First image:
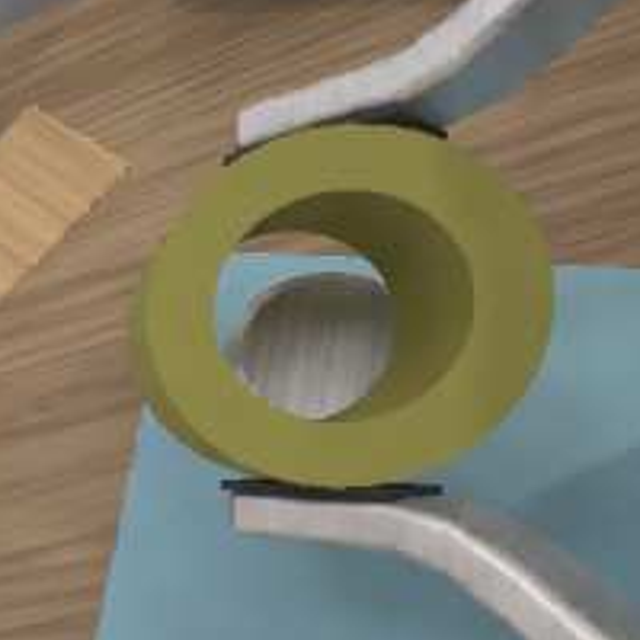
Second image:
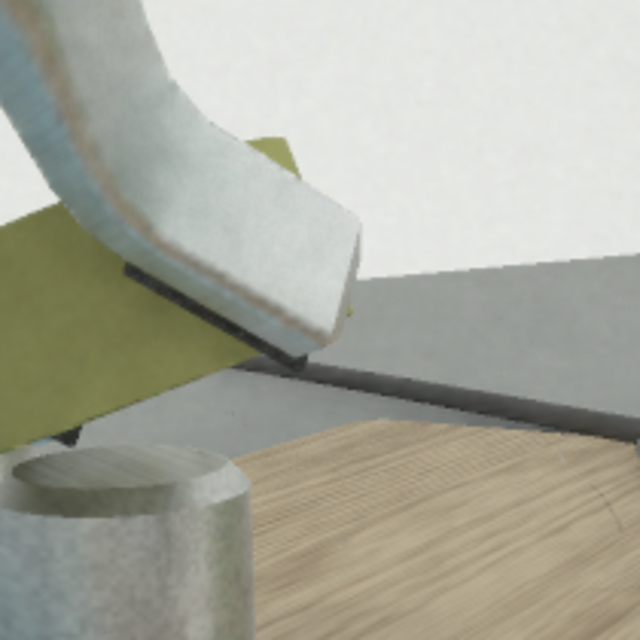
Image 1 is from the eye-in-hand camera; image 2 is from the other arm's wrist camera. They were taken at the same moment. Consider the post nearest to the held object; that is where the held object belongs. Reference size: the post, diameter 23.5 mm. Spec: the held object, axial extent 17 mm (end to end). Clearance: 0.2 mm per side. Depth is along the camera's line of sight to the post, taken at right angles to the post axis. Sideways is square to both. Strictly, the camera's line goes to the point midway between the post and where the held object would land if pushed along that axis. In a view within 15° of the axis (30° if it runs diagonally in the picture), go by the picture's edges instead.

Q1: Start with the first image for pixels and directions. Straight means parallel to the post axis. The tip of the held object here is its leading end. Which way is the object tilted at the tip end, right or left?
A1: Left
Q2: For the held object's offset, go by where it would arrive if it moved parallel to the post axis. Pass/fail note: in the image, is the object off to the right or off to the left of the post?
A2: Off to the left
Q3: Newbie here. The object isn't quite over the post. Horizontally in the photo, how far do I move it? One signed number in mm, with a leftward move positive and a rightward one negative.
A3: -5.0 mm
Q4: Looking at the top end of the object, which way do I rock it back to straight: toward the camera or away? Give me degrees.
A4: Away from the camera, 13°
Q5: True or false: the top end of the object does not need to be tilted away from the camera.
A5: False
